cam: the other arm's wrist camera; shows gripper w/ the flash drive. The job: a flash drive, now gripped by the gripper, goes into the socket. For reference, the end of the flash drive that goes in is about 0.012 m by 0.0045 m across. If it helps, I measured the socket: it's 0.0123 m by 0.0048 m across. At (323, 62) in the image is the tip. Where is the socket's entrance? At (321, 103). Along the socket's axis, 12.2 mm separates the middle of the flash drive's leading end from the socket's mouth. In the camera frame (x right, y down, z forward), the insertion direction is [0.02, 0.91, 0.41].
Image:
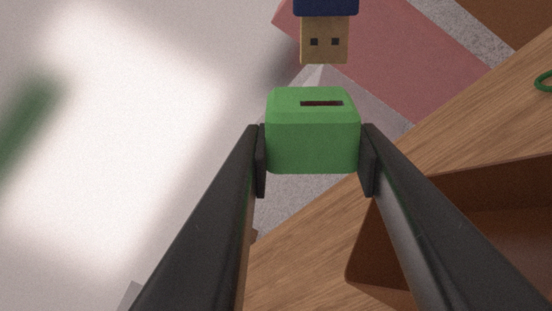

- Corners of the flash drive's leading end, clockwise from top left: (299, 60), (345, 60), (347, 64), (300, 64)
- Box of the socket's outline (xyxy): [299, 100, 344, 106]
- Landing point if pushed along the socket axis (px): (321, 107)
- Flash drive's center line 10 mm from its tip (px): (324, 22)
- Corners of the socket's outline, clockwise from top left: (299, 100), (342, 100), (344, 105), (300, 106)

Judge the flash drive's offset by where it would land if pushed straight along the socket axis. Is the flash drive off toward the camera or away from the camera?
toward the camera
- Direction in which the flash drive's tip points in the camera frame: [0.02, 0.91, 0.41]
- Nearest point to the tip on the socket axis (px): (323, 59)

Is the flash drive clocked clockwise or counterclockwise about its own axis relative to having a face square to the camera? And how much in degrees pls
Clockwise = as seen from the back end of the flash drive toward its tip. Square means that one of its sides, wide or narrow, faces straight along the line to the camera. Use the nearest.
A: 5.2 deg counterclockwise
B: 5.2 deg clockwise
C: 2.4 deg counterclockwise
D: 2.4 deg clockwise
A

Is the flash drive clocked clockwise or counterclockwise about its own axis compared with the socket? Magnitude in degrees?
0.0 deg
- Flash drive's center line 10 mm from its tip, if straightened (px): (324, 22)
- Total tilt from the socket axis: 0.0 deg
